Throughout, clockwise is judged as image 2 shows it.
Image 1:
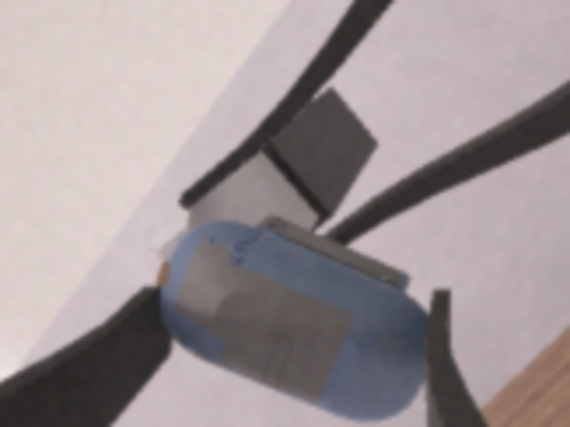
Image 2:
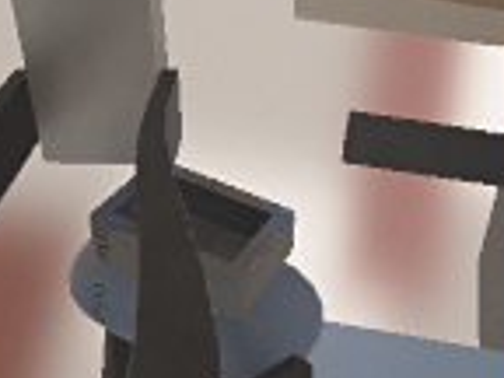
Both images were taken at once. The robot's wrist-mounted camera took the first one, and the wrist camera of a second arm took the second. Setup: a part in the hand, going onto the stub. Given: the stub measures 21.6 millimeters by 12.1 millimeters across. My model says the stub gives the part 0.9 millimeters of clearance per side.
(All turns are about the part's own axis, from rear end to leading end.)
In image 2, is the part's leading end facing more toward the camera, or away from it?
Toward
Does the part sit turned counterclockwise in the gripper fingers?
Yes
